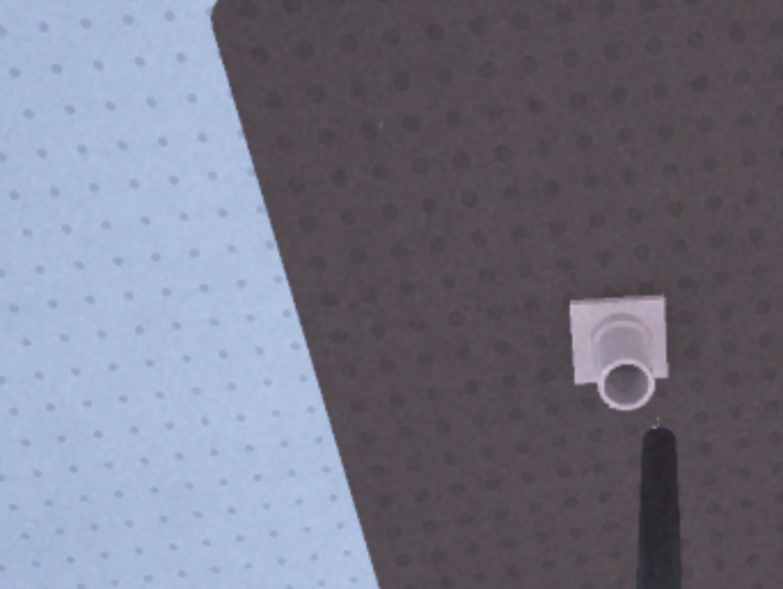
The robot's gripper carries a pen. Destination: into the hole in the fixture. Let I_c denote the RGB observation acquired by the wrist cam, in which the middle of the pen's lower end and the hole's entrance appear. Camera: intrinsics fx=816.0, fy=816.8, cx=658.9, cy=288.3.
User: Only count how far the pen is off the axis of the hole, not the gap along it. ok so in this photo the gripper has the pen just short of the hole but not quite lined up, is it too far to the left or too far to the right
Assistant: too far to the right
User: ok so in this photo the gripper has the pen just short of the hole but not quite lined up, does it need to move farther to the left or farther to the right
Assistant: farther to the left
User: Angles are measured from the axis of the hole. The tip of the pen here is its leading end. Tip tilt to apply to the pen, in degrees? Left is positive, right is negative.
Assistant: +5°
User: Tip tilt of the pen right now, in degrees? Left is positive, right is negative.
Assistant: -5°
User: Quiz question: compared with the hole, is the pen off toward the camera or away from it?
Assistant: Away from it
